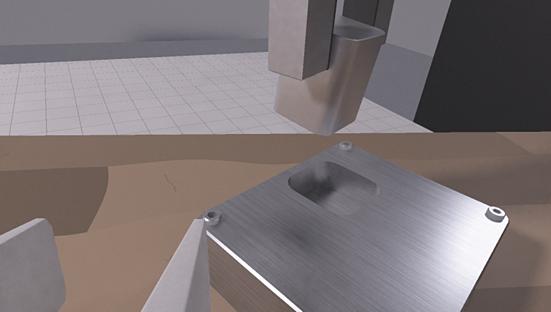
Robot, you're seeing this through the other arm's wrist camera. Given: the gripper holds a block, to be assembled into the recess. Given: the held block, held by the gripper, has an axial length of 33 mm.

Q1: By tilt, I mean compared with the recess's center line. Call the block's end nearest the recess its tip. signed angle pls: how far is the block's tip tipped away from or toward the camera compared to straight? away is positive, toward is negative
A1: +4°
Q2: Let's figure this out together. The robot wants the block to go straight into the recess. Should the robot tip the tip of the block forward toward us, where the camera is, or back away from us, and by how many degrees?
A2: Forward toward us, 4 degrees.
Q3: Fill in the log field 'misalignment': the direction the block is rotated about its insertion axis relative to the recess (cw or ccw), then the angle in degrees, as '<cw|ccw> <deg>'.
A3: ccw 4
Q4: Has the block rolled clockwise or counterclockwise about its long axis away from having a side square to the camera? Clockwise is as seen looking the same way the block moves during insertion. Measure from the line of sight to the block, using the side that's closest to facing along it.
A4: clockwise
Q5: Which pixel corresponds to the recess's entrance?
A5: (333, 185)
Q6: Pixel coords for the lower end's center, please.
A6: (314, 113)
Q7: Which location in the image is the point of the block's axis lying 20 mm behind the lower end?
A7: (328, 63)
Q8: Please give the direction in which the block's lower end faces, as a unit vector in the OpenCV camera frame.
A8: [-0.17, 0.81, 0.57]
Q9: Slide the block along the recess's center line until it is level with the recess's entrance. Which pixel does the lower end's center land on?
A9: (304, 180)
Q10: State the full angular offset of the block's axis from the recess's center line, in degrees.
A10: 7
